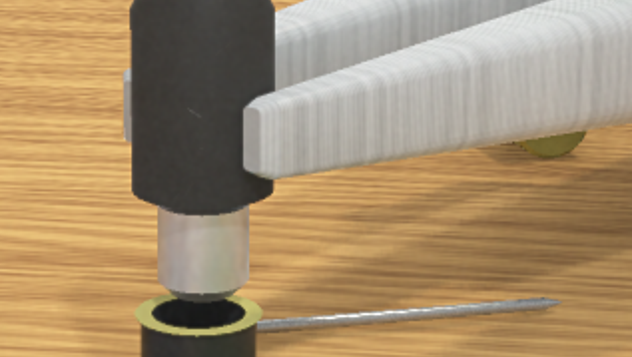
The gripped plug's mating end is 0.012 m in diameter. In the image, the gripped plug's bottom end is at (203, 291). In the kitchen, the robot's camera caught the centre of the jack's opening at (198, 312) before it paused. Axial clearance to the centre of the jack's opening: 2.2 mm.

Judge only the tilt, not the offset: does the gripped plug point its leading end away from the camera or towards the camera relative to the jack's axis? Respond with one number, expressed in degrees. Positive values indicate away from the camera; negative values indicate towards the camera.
0

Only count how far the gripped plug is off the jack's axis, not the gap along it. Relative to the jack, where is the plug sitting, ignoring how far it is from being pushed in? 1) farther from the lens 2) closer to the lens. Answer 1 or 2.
1

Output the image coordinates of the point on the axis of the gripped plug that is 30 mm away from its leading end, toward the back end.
(202, 68)

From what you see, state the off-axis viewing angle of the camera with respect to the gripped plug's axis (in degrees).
70°

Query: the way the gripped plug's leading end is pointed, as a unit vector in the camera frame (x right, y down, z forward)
[-0.01, 0.98, 0.22]

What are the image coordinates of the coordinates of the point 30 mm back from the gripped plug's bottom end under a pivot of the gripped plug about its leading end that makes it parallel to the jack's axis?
(204, 68)

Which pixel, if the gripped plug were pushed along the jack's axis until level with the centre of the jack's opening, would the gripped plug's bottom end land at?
(203, 306)

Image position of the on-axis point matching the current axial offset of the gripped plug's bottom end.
(198, 297)

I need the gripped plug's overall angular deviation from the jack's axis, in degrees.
1°

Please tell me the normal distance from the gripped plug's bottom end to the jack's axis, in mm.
2.4 mm
